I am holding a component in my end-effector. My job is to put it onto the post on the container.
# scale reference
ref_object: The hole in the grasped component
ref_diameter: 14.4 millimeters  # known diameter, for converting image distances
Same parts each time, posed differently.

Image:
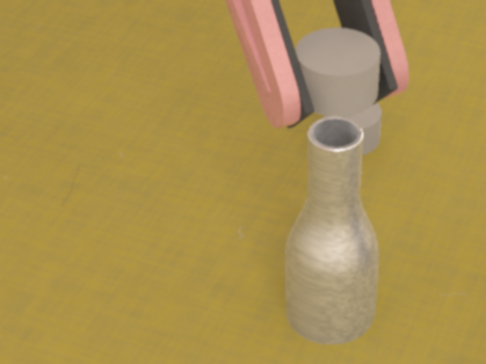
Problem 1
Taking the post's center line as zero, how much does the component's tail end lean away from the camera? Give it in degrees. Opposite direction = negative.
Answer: 0

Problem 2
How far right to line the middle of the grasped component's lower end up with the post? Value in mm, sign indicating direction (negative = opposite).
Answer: 0.0
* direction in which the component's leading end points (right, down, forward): [-0.02, 0.70, 0.71]

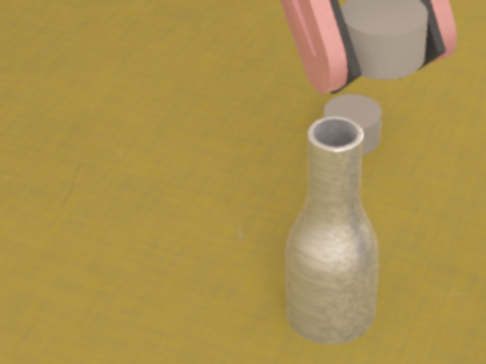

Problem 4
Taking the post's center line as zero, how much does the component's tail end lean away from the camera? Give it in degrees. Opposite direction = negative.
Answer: 1

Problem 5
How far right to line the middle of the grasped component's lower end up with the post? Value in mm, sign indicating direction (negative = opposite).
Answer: -10.2
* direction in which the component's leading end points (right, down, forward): [0.00, 0.72, 0.70]

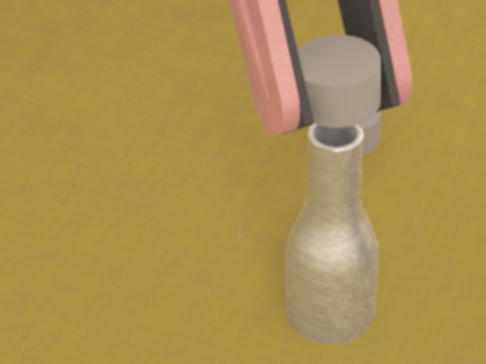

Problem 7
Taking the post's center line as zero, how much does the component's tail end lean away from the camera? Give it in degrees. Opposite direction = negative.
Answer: -2

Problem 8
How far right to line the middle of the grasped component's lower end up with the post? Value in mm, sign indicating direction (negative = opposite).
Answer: -0.4
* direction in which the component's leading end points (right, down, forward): [0.04, 0.68, 0.73]

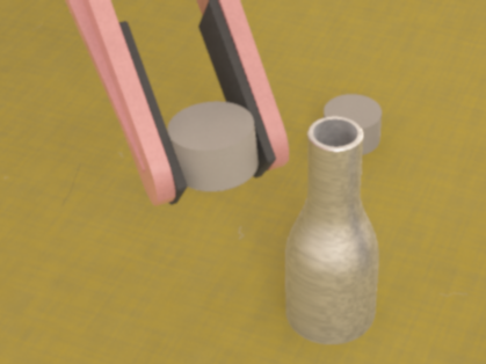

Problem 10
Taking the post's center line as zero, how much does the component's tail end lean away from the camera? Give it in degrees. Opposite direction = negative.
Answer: 4

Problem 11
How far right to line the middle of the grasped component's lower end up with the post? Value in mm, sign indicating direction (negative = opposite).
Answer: 28.4
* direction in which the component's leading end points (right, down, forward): [0.04, 0.74, 0.67]
